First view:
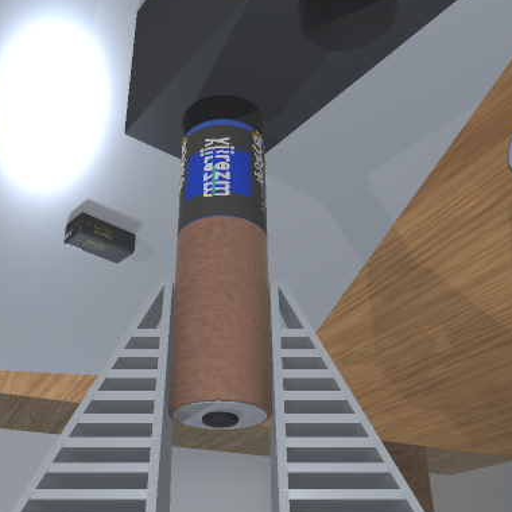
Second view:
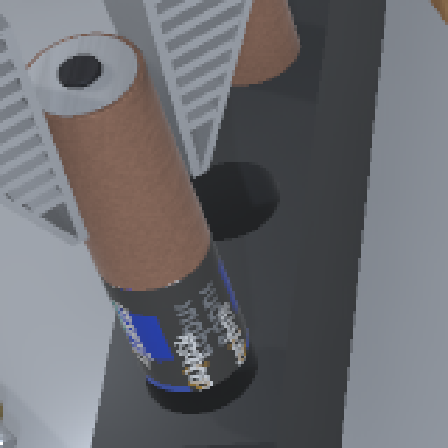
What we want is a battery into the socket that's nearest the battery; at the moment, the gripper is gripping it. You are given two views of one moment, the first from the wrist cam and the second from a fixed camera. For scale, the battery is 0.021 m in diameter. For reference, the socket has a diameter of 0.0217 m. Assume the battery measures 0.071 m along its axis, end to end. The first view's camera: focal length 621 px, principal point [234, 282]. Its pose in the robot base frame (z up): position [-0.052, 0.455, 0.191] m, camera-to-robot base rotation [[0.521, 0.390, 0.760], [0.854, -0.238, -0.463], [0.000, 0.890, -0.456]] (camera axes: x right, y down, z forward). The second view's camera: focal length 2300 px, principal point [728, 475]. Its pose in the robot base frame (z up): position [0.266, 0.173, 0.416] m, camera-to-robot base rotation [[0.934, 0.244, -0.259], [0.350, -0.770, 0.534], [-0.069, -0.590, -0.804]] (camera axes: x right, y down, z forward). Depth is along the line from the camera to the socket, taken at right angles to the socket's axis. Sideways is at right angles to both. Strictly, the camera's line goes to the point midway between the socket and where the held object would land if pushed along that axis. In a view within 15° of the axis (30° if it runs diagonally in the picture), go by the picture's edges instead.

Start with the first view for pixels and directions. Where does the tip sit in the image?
[223, 147]
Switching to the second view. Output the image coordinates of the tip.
[195, 350]
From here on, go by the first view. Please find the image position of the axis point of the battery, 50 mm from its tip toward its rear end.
[221, 326]
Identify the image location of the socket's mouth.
[223, 125]
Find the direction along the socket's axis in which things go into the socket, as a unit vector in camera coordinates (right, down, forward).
[0.00, -0.89, 0.46]
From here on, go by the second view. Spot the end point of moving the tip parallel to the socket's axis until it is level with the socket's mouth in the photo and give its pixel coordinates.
[203, 372]
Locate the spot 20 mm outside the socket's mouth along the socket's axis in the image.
[174, 301]
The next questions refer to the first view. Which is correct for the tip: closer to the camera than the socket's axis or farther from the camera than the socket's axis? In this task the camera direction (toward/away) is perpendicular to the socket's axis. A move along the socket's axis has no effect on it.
Farther
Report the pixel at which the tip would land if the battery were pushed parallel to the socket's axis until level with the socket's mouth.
[223, 127]
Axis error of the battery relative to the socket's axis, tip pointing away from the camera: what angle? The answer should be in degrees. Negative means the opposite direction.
1
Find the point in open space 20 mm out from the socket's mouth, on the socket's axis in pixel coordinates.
[222, 188]
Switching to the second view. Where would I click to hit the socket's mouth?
[201, 369]
